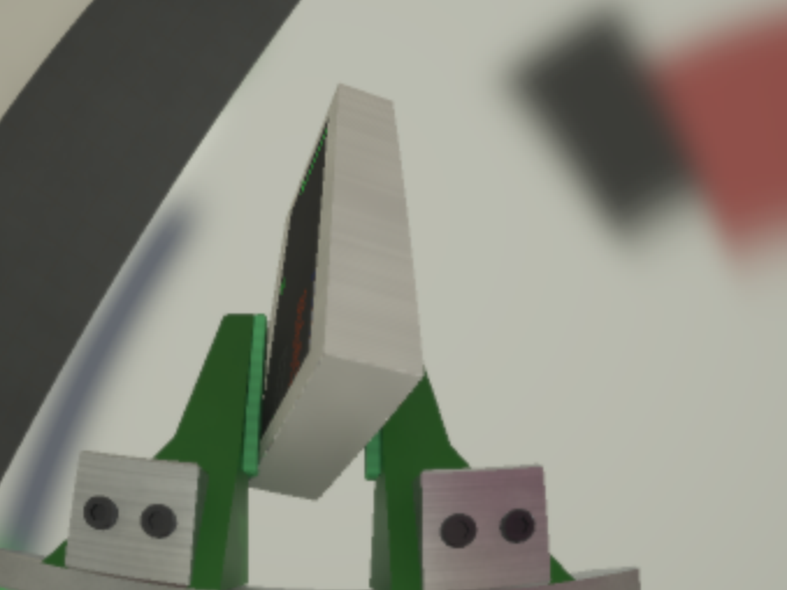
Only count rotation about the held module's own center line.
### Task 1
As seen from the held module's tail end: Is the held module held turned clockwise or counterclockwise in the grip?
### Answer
clockwise
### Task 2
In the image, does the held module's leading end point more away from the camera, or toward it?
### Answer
away
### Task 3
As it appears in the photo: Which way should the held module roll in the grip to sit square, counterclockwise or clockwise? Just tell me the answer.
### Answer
counterclockwise
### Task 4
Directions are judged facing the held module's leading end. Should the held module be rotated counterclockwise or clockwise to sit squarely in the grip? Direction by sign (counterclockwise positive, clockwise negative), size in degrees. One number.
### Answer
-18
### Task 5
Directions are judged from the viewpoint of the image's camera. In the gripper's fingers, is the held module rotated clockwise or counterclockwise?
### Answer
clockwise
